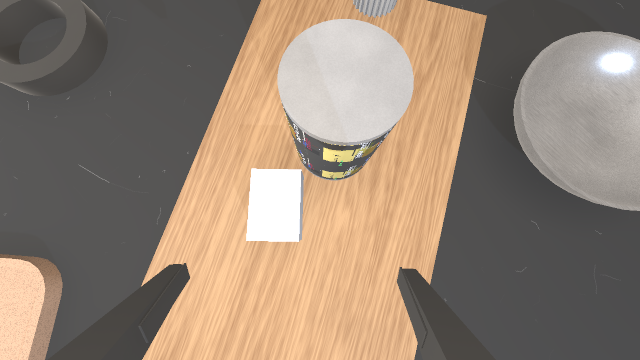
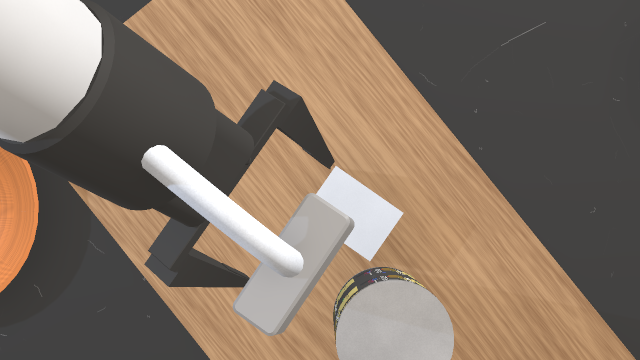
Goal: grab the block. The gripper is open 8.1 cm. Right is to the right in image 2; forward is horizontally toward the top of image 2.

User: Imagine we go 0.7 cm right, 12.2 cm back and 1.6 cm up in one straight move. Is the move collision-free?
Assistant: Yes.
